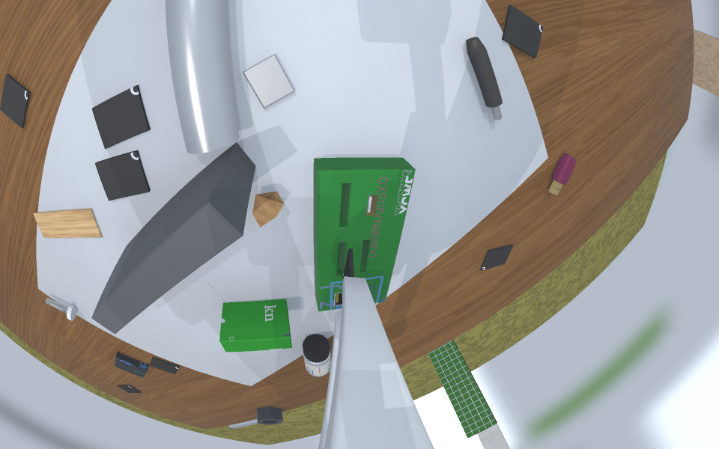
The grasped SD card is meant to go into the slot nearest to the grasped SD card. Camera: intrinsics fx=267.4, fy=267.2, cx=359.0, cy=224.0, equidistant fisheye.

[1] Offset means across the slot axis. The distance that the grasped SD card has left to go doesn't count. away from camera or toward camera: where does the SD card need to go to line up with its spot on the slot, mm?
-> toward camera, 2.9 mm

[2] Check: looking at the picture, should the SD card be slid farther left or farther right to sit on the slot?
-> Farther left

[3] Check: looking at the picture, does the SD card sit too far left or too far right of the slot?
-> Too far right

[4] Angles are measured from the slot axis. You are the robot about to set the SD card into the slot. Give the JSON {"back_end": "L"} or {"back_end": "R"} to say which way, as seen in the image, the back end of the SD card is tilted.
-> {"back_end": "L"}

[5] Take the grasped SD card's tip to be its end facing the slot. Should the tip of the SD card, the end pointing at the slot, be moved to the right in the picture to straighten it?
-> No

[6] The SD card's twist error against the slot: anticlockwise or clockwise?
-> The twist error is clockwise.

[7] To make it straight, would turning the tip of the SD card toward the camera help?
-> Yes
